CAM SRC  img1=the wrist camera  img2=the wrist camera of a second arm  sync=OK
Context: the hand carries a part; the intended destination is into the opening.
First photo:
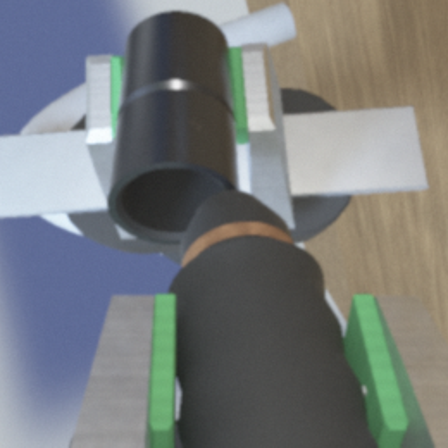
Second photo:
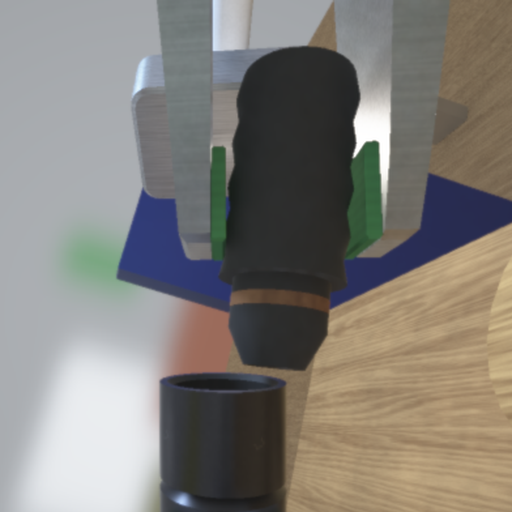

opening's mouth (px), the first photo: (174, 206)
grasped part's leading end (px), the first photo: (229, 214)
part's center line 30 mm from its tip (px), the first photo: (272, 420)
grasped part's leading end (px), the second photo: (273, 367)
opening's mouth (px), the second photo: (222, 381)
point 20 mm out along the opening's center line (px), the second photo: (222, 255)
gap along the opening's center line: 2 mm
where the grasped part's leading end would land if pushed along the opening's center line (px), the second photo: (273, 381)
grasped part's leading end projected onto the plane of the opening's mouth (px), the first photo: (228, 202)
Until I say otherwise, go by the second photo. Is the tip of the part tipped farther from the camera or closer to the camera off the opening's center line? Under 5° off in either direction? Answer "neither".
closer
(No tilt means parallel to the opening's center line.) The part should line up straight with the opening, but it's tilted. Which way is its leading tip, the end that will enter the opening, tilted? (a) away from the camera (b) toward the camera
b
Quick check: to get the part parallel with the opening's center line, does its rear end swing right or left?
left
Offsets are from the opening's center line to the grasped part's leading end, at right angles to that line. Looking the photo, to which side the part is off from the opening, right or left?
Right
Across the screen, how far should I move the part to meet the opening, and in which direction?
8 mm to the left
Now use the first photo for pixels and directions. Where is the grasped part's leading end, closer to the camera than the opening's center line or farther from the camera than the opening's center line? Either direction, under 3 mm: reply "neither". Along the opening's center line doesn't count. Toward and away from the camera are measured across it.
neither
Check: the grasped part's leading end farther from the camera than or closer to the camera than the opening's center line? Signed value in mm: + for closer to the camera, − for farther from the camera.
1
